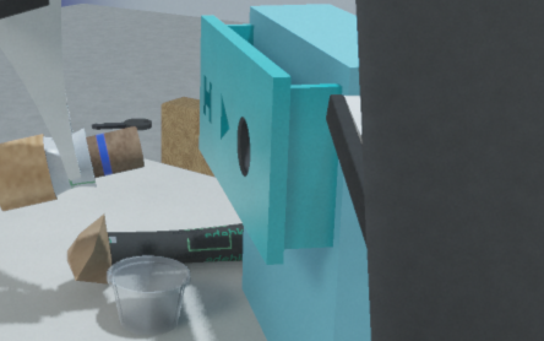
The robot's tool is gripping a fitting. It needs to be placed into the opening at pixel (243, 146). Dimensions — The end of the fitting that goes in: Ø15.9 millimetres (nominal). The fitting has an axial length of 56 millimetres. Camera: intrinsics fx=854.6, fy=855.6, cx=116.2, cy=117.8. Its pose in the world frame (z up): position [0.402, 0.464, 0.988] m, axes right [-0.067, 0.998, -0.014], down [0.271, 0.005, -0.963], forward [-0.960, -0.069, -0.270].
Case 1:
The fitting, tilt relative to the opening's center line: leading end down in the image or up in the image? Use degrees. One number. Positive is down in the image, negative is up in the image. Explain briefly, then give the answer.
Leading end at (140, 146)
50 mm back along its center line: (10, 175)
If it were straight, that would be at (7, 151)
The difference has a component of 23.9 px down in the image
At about 2.68 px/mm, that's 23.9 / 2.68 = 8.9 mm
Its back end leans asin(8.9 / 50) = 10° that way, so its leading end points up in the image
Answer: -10

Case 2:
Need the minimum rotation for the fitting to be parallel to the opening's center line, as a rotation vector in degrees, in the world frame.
[-11, -2, 0]

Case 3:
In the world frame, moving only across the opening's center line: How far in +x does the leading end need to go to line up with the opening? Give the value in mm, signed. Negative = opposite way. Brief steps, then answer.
Move down in the image ≈ 1.4 mm, along [0.30, 0.05, -0.95]
Move away from the camera ≈ -64.9 mm, along [-0.94, -0.14, -0.31]
x: 1.4 × 0.3 + -64.9 × -0.94 = 61.4 mm
Answer: 61.4

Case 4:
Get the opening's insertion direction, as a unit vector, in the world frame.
[-0.15, 0.99, 0.00]

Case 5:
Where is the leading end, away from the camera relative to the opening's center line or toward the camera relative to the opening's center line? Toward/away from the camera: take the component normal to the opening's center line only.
away

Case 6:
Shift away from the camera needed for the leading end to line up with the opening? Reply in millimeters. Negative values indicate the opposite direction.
-64.9

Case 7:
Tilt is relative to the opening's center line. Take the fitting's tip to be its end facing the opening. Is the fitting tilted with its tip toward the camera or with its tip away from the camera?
It's tilted 3° with its tip toward the camera.

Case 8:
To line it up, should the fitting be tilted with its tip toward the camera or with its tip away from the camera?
Tilt it 3° with its tip away from the camera.
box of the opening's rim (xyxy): [237, 119, 249, 174]
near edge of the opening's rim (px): (249, 146)
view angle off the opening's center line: 77°
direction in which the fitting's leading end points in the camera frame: [0.98, -0.22, 0.02]
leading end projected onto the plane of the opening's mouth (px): (205, 144)
